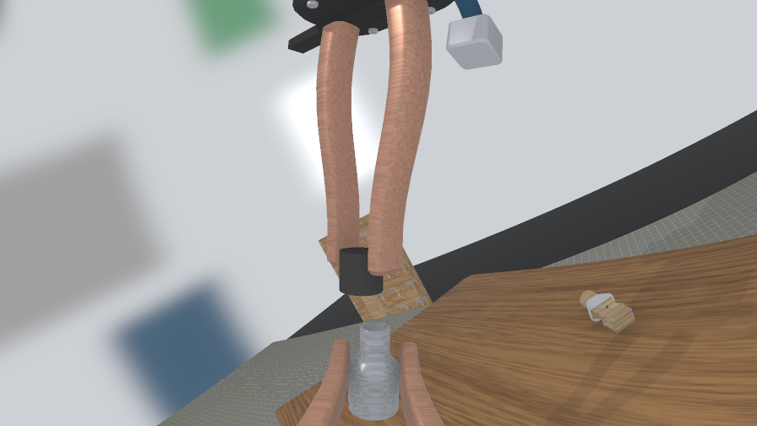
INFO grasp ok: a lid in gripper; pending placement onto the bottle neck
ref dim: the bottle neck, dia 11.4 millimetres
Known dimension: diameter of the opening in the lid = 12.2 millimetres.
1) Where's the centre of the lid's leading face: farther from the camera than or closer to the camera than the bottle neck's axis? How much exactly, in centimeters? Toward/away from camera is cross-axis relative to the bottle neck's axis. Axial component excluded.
farther, 0.98 cm

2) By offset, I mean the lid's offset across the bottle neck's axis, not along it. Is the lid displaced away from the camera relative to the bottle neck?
Yes

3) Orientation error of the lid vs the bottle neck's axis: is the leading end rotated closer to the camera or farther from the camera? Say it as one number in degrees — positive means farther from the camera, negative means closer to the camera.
0
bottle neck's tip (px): [375, 326]
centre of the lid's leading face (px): [361, 290]
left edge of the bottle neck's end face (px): [359, 326]
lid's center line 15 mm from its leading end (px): [361, 252]
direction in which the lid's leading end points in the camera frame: [-0.03, 1.00, 0.04]
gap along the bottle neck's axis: 1.17 cm
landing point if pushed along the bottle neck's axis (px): [360, 317]
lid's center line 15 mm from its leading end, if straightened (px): [361, 252]
